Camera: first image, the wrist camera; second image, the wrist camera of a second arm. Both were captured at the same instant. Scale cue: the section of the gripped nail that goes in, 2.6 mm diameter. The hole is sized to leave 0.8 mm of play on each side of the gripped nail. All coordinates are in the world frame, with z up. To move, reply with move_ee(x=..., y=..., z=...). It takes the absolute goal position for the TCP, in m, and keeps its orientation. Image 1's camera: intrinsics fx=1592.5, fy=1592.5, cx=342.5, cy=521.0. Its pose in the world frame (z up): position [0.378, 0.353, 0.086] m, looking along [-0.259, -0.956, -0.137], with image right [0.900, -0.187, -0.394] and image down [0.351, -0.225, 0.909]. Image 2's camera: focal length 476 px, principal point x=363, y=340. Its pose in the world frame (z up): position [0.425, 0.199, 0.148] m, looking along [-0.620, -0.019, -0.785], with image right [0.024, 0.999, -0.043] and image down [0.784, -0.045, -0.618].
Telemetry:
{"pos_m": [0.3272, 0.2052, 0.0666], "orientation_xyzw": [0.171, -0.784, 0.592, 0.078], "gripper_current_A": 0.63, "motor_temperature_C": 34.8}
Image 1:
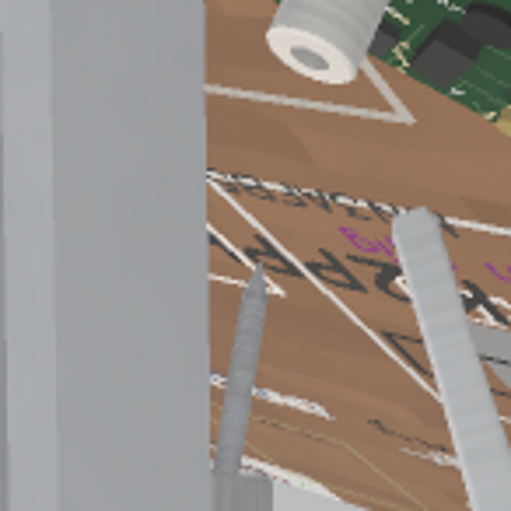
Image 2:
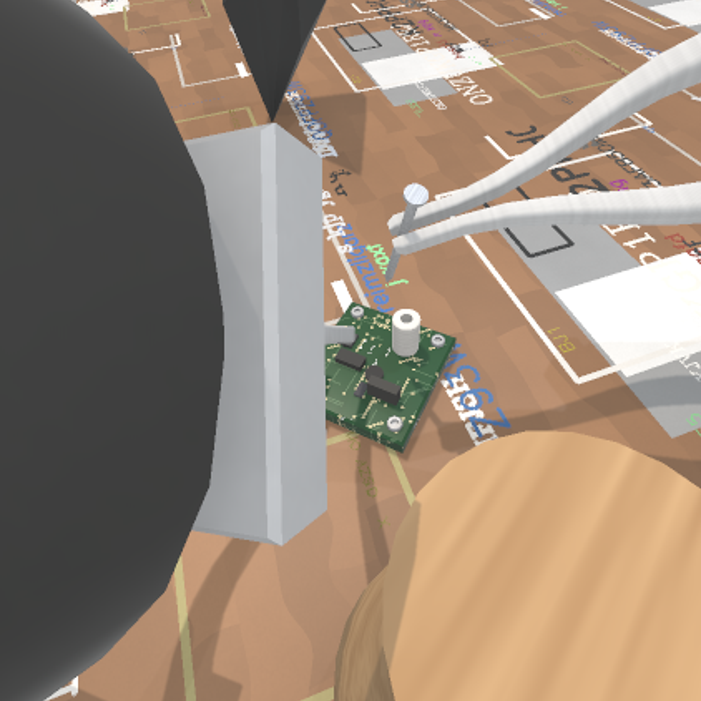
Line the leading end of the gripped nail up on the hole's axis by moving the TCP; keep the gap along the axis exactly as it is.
move_ee(x=0.3257, y=0.2120, z=0.0666)
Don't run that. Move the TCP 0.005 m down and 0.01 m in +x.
move_ee(x=0.3372, y=0.2052, z=0.0616)
